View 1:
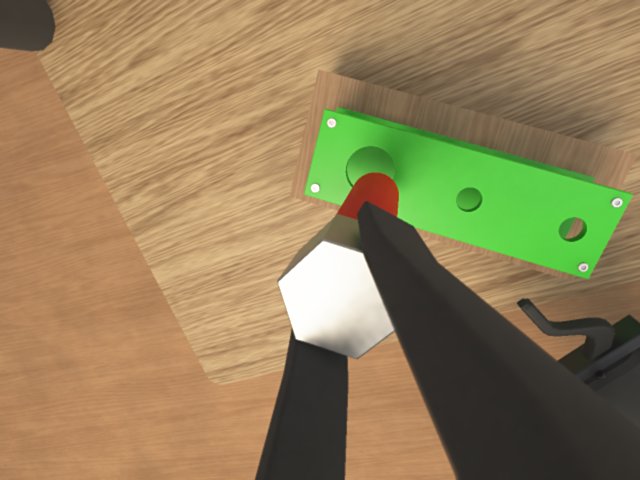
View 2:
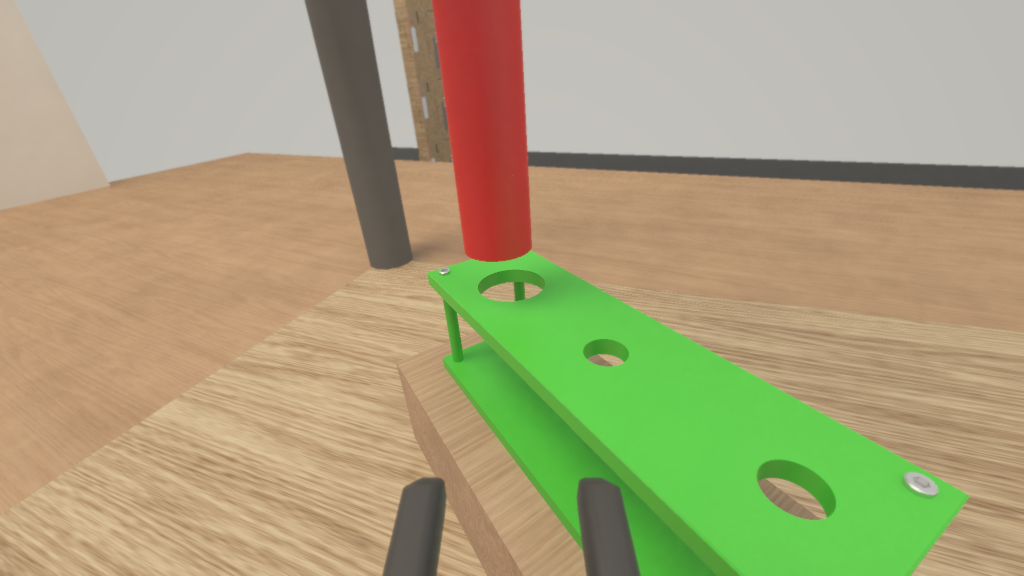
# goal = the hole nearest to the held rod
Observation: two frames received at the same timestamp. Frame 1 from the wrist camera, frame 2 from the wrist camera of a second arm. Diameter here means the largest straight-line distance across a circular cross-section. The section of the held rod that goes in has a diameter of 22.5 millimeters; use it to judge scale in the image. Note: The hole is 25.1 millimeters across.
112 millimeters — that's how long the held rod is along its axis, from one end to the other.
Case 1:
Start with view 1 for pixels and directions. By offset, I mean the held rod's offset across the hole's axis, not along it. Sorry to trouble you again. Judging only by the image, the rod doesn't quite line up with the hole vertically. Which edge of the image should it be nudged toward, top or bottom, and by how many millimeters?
Top, 8.5 mm
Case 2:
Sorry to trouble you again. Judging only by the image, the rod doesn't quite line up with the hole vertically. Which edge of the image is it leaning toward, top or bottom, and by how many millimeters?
Bottom, 8.5 mm
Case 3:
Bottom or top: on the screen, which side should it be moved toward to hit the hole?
top
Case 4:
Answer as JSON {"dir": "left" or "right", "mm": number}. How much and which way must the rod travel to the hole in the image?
{"dir": "left", "mm": 4.0}
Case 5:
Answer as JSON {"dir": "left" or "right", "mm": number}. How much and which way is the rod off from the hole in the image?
{"dir": "right", "mm": 4.0}
